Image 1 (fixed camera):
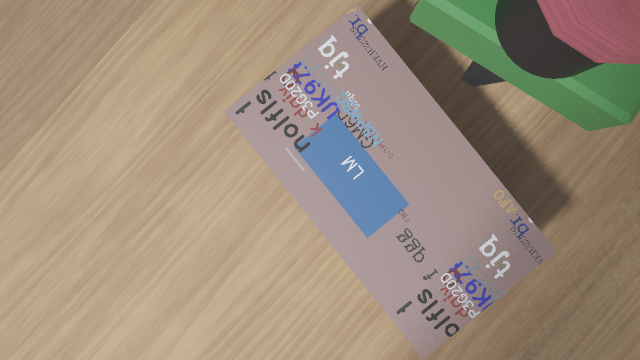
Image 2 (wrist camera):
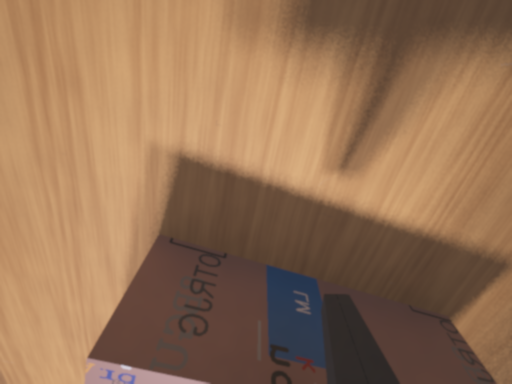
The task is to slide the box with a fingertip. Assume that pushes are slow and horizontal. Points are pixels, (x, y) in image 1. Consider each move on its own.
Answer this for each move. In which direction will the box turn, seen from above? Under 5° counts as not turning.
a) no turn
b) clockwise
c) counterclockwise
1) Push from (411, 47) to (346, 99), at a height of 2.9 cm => c
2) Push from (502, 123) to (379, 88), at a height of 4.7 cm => c
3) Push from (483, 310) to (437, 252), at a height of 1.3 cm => a
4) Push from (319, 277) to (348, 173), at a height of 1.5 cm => b
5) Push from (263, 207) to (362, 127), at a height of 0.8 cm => b
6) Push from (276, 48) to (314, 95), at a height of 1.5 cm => a
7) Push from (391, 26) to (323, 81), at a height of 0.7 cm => c
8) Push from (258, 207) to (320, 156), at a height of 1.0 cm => b
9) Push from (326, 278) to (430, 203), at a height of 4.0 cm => c
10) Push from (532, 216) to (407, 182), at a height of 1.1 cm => b
